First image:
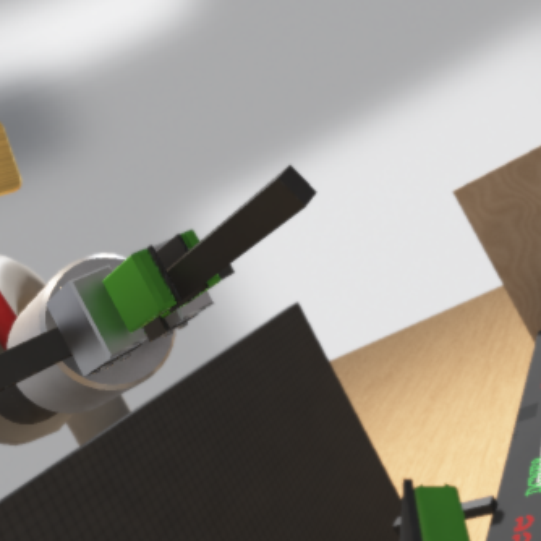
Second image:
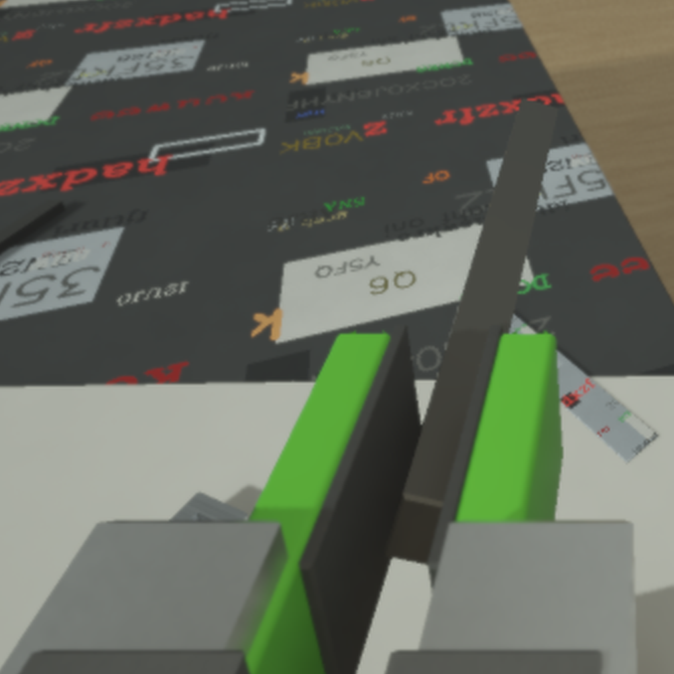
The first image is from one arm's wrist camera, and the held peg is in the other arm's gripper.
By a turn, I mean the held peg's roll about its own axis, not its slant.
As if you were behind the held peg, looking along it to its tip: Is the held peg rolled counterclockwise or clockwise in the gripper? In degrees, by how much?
clockwise, 19°

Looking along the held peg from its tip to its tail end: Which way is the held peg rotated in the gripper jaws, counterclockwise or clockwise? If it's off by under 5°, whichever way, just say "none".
counterclockwise

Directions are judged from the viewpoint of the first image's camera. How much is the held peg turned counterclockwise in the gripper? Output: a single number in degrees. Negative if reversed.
+19

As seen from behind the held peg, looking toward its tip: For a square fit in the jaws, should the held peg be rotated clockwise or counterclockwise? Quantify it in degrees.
counterclockwise, 19°
